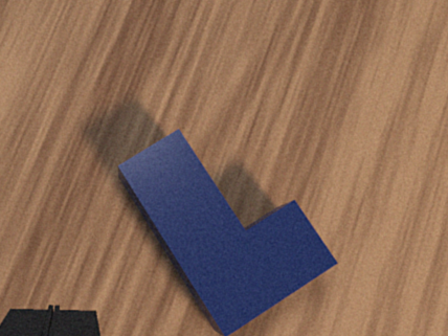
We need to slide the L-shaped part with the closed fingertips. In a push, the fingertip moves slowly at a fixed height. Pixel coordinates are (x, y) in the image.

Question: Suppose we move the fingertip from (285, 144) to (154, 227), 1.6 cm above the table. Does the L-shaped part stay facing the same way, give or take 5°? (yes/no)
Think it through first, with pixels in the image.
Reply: In the image, it goes mostly left.
The center of mass is at (216, 235).
The push's line passes above the center of mass.
Pushing left, above the center of mass, turns it counterclockwise.
Answer: no
